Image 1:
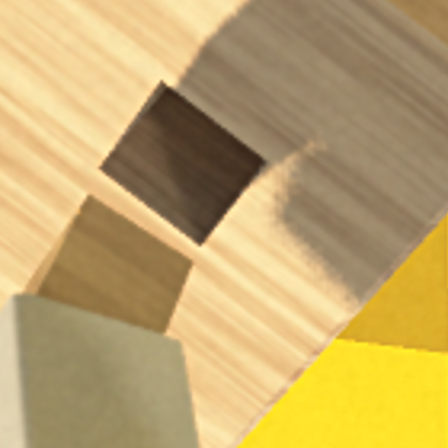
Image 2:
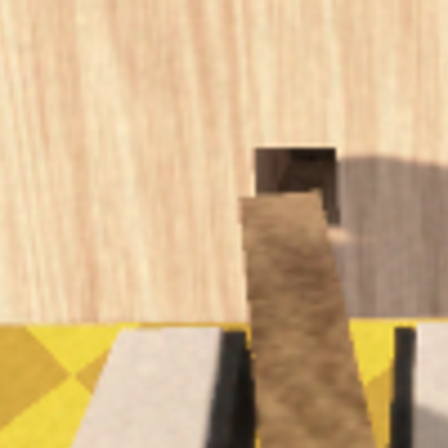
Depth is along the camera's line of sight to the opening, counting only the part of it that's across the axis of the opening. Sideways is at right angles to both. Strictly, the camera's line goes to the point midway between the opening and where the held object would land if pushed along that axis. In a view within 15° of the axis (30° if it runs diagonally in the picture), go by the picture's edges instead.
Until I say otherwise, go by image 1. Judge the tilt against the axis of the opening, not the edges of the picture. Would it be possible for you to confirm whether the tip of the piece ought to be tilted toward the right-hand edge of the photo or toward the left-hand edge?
It ought to be tilted toward the right-hand edge.
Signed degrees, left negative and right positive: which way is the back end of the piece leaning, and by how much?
+6.4°
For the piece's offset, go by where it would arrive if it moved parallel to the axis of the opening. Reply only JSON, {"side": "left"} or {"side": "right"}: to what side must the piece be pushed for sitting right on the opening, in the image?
{"side": "left"}
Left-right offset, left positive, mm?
-0.6 mm
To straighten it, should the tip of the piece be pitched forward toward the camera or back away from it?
The tip should be pitched forward toward the camera.
